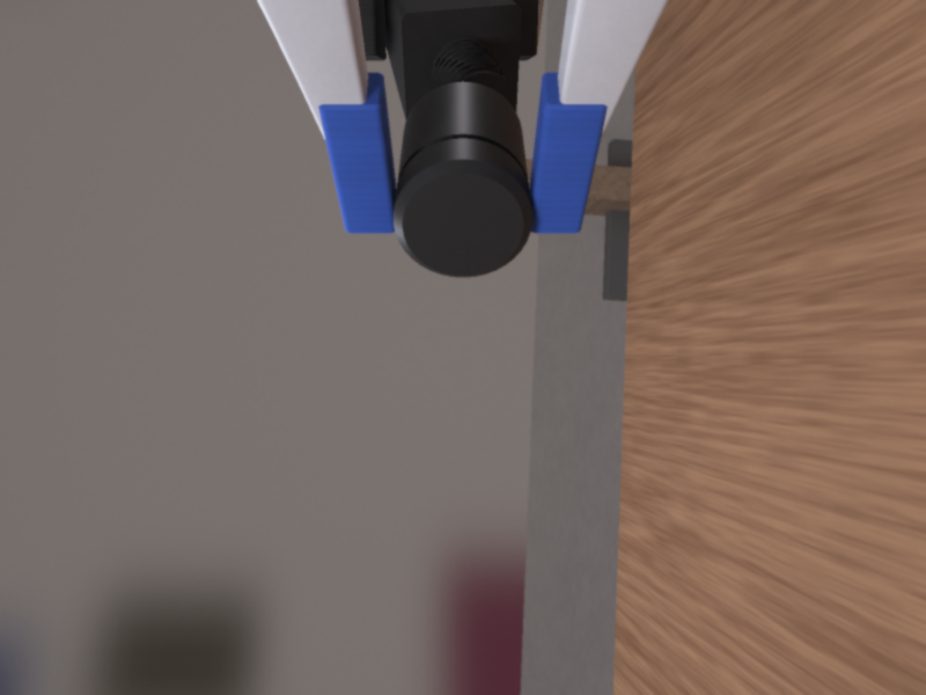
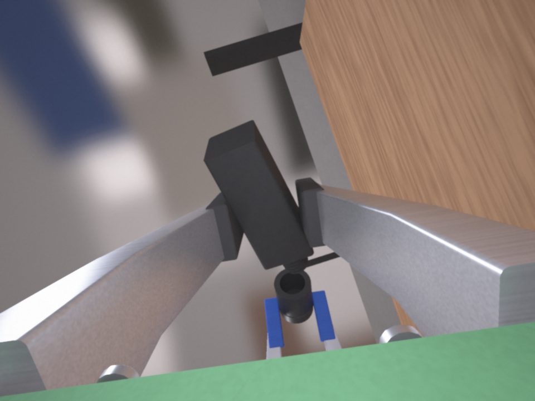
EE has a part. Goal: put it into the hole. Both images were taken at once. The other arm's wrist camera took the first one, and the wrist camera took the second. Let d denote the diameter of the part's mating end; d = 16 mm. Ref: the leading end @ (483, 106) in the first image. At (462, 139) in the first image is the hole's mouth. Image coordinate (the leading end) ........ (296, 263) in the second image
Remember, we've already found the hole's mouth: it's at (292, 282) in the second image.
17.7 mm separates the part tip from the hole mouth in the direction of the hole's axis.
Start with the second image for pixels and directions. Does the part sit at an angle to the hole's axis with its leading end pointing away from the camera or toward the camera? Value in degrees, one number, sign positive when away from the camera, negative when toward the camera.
1
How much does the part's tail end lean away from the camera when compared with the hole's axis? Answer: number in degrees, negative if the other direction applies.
-1
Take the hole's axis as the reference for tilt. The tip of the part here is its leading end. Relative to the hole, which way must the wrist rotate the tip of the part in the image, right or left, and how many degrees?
Left, 13 degrees
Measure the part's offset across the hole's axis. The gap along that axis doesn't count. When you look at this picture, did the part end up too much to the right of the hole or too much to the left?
right
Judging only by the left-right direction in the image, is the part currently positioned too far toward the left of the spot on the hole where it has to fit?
No
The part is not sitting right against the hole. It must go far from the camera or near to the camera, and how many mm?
Near to the camera, by 1.2 mm.
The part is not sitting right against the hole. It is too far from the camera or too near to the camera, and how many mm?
Too far from the camera, by 1.2 mm.
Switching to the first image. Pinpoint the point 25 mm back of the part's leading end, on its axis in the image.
(458, 62)
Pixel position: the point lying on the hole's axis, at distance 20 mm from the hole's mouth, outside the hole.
(462, 97)
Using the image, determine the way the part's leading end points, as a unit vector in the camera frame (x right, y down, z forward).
[0.23, 0.66, -0.71]
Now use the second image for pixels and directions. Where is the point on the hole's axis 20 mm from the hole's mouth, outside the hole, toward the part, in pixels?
(289, 263)
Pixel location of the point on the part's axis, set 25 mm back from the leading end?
(282, 238)
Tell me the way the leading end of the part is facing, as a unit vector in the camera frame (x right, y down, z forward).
[0.37, 0.72, 0.59]
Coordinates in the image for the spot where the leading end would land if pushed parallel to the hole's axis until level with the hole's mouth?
(298, 280)
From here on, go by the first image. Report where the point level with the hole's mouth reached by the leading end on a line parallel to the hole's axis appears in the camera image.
(484, 144)
